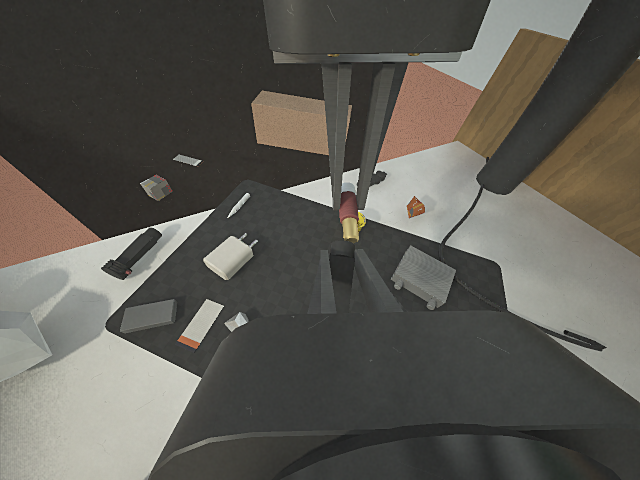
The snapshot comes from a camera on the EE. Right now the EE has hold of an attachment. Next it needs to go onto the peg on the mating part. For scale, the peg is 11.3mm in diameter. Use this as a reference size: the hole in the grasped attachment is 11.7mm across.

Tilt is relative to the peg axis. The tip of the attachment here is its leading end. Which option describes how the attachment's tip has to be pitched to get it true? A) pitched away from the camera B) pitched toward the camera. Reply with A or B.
A
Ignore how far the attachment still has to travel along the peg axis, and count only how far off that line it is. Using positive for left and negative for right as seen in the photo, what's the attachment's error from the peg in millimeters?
+6.4 mm
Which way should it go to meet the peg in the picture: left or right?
Right
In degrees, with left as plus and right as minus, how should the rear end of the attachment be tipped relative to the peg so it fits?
-10°
